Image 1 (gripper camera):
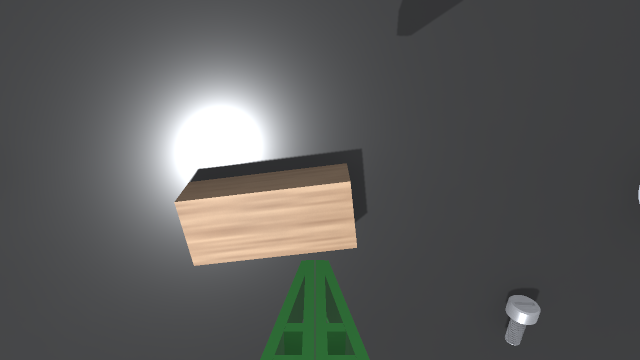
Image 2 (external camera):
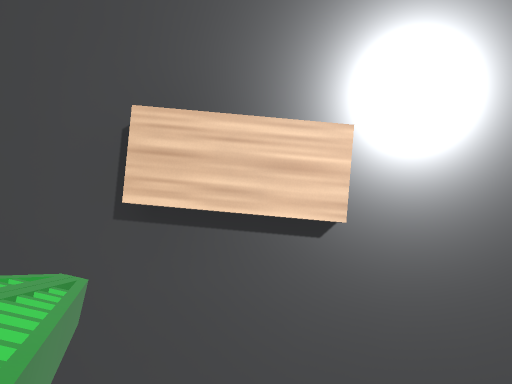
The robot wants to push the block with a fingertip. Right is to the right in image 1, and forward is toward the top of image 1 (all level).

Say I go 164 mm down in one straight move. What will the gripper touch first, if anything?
The table
